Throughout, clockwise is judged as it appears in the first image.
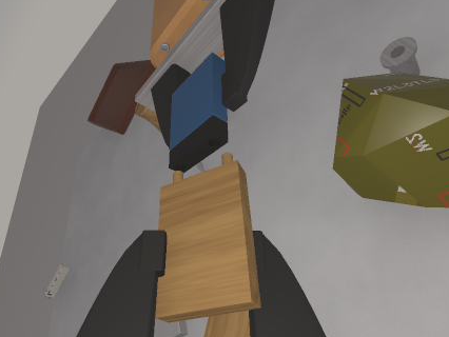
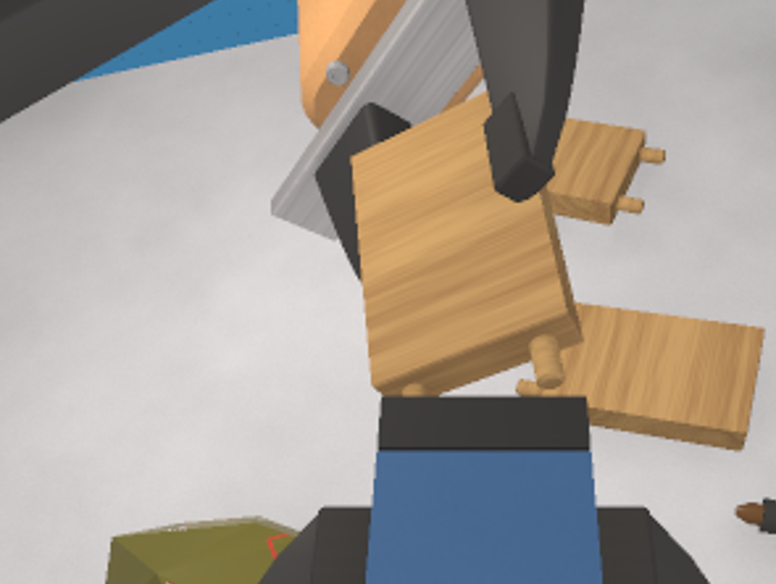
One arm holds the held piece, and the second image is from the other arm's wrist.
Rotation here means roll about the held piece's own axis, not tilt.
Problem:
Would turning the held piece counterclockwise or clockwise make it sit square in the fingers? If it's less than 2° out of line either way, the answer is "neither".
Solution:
Clockwise
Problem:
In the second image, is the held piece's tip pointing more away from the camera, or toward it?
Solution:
Toward
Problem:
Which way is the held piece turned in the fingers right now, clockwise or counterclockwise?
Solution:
Counterclockwise
